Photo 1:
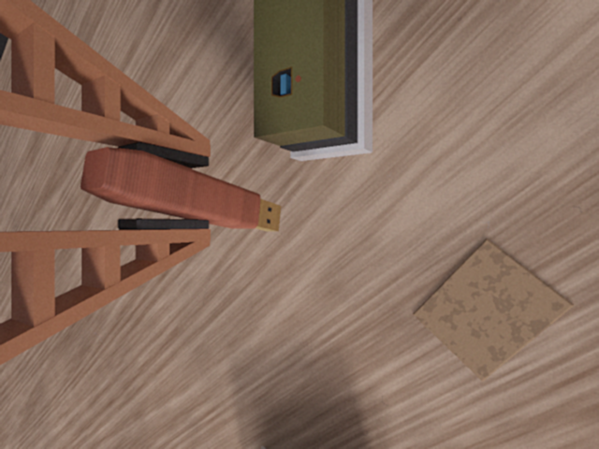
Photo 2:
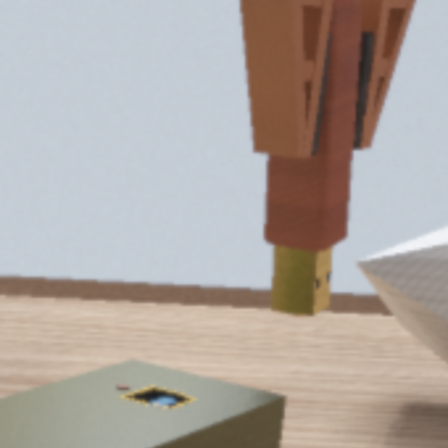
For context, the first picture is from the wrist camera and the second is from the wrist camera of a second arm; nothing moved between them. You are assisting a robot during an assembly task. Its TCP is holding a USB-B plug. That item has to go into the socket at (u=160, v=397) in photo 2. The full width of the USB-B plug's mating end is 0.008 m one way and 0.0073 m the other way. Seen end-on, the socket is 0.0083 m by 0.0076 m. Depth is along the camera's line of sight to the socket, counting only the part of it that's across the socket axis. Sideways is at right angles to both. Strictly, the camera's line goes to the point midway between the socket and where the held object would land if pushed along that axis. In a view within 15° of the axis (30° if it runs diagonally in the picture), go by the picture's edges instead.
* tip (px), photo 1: (271, 218)
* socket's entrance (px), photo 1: (281, 83)
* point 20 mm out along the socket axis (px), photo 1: (240, 59)
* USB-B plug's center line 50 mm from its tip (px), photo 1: (113, 174)
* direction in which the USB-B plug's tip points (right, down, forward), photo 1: [0.54, 0.16, 0.83]
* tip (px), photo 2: (301, 308)
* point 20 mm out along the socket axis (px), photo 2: (172, 265)
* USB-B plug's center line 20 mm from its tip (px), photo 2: (307, 194)
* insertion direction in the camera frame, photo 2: [-0.04, 0.96, 0.28]
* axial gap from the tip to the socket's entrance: 7.1 mm
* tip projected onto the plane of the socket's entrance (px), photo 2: (296, 348)
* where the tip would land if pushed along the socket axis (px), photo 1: (284, 219)
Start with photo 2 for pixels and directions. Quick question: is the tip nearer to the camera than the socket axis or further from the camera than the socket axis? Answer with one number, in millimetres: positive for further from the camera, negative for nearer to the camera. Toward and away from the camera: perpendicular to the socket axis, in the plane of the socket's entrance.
40.1
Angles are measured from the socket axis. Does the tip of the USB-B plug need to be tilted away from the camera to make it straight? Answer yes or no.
no
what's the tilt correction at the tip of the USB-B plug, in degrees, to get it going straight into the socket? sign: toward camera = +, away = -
+8°
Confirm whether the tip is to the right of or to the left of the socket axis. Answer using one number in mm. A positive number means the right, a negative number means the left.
20.2
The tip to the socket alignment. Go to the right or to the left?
left
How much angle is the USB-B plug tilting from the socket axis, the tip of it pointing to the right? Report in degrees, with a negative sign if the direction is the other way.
4
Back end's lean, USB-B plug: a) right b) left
b
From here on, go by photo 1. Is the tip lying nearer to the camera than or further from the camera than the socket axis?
nearer
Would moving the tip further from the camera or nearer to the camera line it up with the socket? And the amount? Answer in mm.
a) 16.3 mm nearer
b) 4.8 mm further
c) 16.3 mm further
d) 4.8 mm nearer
c
